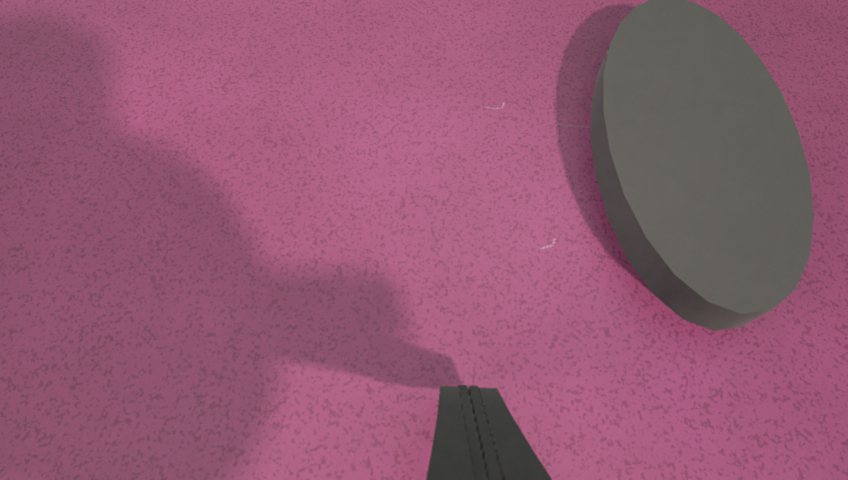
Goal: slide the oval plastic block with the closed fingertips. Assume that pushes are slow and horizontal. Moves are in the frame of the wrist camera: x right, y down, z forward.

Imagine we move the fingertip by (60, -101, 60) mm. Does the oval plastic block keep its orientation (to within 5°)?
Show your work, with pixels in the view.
The push goes from (467, 396) to (617, 61).
In the view, it goes mostly up.
The center of mass is at (689, 134). Projected to the push's height, it's at (692, 131).
The push's line passes left of the center of mass.
Pushing up, left of the center of mass, turns it clockwise.
Answer: No.
